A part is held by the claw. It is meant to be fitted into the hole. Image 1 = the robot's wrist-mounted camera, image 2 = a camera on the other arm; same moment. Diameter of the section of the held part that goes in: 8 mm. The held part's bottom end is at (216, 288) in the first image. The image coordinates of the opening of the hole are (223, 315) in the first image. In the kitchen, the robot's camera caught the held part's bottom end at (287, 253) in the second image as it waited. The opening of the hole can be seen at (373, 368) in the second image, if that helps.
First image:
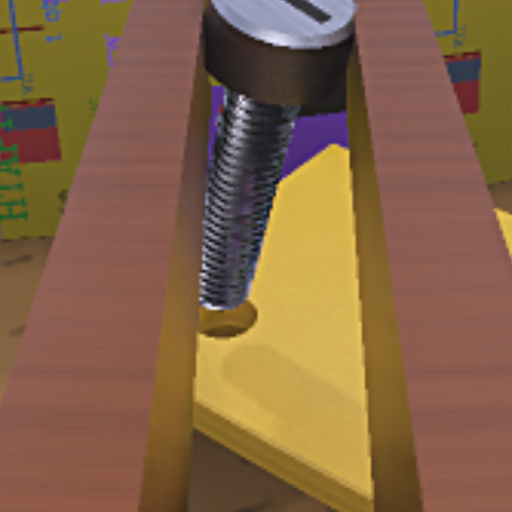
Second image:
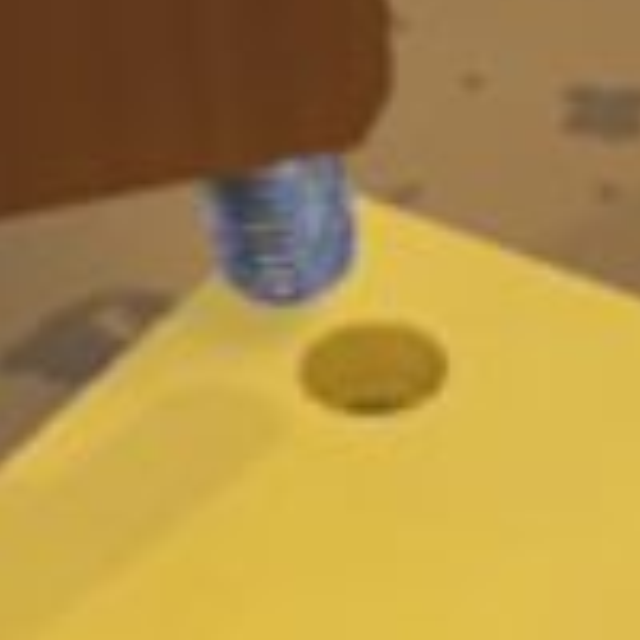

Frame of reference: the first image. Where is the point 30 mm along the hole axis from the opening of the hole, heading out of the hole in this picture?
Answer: (207, 114)
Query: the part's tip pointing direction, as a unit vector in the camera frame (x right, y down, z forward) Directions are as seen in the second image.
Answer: [0.07, 0.44, 0.90]
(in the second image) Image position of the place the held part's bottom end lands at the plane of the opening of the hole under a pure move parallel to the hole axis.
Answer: (299, 373)
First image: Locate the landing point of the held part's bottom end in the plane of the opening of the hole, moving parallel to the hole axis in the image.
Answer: (220, 337)
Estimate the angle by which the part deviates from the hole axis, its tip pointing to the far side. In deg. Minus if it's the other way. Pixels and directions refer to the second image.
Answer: +14
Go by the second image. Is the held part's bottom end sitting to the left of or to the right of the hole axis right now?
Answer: Left
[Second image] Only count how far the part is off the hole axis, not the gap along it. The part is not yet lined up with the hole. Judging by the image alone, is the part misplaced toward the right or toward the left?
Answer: Toward the left
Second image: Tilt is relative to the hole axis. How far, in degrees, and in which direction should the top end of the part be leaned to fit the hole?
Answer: 5° to the right
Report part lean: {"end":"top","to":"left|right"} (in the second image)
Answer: {"end":"top","to":"left"}
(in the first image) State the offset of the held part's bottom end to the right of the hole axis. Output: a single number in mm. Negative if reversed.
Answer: -1
